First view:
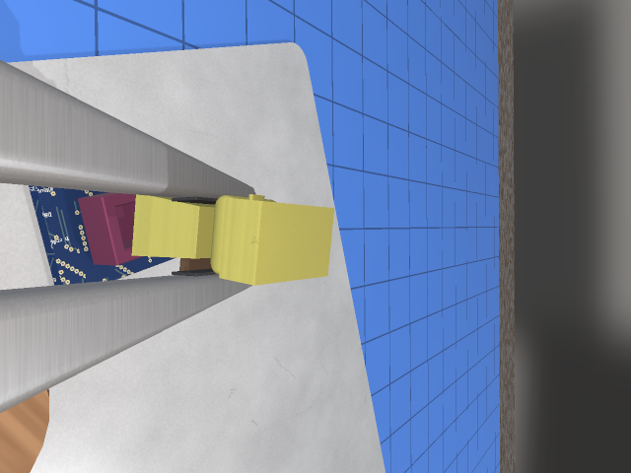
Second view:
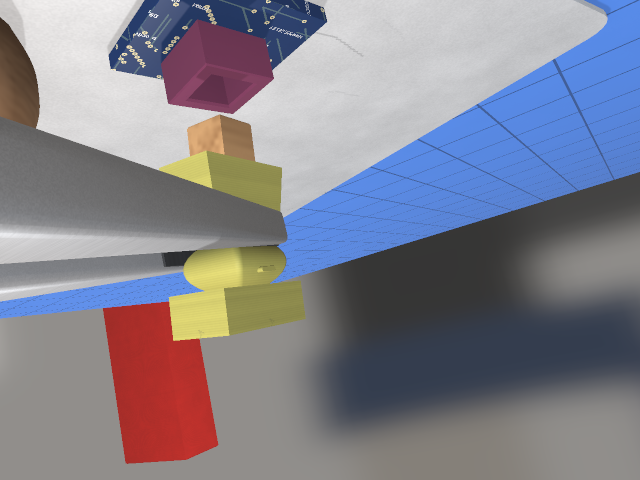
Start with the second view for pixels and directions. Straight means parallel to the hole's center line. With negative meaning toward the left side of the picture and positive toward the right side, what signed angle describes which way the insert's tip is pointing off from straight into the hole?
+4°
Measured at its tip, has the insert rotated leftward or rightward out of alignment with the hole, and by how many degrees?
Rightward, 4°
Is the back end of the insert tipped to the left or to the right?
left
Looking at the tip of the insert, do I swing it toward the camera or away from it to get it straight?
Away
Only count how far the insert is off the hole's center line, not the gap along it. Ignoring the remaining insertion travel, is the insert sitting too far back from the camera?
No.
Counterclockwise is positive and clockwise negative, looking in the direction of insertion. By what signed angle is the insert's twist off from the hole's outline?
-15°
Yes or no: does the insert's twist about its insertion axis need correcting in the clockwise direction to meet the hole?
No
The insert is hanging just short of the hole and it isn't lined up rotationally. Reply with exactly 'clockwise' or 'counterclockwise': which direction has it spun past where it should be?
clockwise
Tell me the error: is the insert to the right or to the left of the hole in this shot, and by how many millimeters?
To the left, 2.3 millimeters
